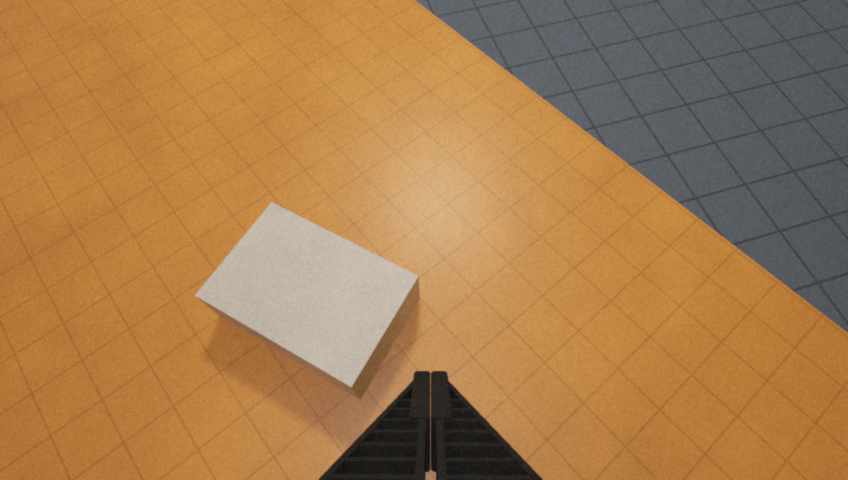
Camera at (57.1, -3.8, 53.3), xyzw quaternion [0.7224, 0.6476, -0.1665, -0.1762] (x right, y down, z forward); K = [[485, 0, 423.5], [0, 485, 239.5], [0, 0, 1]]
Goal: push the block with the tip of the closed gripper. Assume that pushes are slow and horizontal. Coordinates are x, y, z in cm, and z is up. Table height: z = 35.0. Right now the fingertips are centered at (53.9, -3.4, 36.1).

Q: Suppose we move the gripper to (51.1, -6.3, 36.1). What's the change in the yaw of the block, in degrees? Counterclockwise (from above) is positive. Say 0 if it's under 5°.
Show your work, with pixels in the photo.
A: The push goes from (430, 392) to (343, 322).
In the photo, it goes mostly left.
The center of mass is at (314, 297).
The push's line passes through the center of mass.
Pushing left, through the center of mass, slides it with almost no turn.
Answer: 0
